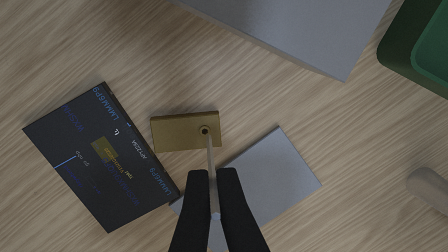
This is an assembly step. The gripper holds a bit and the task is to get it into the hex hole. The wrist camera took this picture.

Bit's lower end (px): (208, 136)
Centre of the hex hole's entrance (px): (204, 131)
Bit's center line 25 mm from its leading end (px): (210, 153)
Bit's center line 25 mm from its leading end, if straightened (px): (209, 153)
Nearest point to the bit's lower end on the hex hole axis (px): (205, 137)
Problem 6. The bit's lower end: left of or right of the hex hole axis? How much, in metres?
0.002 m right
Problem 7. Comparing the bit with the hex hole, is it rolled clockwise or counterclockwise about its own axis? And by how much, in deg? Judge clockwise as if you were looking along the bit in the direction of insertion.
Unclear from this view: somewhere between 13 degrees clockwise and 30 degrees counterclockwise. A closer look or another angle would help.
